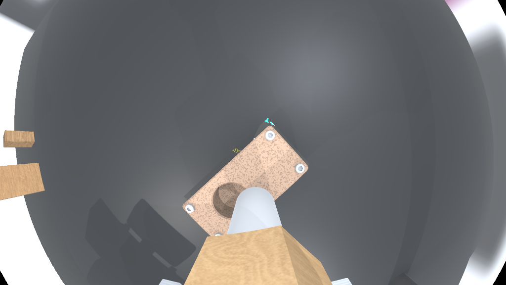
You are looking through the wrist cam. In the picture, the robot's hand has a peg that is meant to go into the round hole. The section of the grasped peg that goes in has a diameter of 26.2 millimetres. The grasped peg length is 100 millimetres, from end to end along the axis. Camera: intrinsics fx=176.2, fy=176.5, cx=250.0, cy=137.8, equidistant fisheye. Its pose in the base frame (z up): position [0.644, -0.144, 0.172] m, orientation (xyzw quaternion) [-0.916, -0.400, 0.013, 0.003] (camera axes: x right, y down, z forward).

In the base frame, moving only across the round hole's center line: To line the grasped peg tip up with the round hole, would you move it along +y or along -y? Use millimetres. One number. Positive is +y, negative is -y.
-11.7

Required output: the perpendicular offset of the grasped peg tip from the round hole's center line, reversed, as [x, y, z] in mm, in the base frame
[-12.1, -11.7, 0.0]

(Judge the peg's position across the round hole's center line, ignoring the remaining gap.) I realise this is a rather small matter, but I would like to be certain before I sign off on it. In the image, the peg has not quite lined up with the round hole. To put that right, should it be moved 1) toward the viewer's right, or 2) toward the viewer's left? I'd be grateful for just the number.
2

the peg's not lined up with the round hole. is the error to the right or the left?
to the right
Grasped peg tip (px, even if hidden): [255, 204]
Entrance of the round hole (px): [231, 201]
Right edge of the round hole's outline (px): [250, 205]
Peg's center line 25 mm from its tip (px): [255, 220]
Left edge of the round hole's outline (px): [212, 197]
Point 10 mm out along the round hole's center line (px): [229, 206]
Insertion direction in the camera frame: [0.02, 0.02, 1.00]
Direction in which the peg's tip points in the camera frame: [0.02, 0.00, 1.00]
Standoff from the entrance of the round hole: 1.6 mm
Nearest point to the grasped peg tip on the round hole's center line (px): [230, 202]
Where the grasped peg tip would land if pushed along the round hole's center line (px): [255, 203]
